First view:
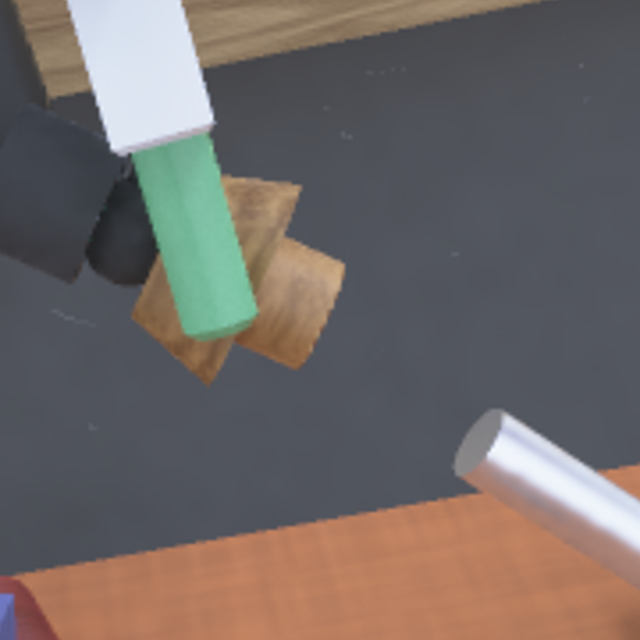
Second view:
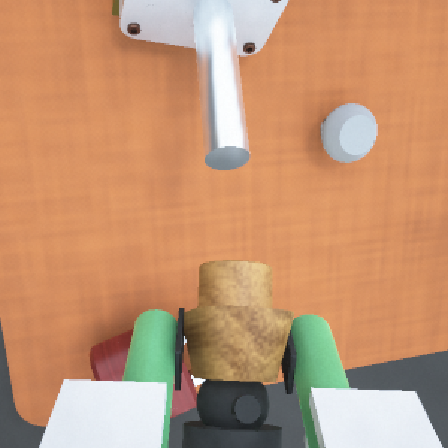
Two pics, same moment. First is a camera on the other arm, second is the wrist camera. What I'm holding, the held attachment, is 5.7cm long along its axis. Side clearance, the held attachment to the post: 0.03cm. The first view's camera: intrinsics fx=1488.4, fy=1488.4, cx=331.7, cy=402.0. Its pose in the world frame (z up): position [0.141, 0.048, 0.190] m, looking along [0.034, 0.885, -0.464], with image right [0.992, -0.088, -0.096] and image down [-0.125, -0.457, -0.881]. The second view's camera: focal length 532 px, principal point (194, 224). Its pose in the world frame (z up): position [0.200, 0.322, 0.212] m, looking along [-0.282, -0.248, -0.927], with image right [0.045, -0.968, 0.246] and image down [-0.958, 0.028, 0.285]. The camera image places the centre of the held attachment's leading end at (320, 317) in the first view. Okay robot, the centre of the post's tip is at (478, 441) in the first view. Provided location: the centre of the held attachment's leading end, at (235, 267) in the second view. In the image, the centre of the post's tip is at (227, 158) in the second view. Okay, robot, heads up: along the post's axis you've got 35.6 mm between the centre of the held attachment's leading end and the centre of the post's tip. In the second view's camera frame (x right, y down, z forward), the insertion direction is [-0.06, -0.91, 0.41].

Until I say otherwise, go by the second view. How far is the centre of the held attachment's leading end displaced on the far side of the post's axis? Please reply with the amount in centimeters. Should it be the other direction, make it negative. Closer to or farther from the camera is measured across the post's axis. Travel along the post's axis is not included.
-0.33

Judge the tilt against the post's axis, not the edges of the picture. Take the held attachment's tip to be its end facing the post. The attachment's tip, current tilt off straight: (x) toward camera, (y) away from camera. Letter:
x

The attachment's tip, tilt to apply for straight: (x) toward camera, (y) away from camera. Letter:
y

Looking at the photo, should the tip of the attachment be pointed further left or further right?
It should be pointed further left.

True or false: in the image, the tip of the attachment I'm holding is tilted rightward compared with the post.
True

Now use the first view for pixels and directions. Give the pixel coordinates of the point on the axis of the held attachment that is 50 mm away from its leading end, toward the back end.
(43, 190)

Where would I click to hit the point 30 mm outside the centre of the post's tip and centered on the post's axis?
(338, 351)

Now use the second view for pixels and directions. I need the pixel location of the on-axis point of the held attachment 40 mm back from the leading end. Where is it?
(232, 426)

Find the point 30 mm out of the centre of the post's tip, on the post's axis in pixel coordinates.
(236, 251)

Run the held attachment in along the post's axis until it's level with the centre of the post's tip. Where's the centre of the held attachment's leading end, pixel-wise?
(224, 153)

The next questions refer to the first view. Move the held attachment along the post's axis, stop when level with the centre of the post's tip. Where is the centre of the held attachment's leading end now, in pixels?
(487, 425)

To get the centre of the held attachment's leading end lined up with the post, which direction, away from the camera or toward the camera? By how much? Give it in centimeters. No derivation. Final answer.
Toward, 0.07 cm

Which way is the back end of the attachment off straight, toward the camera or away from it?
Away from the camera, by 6.5°.

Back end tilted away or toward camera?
away
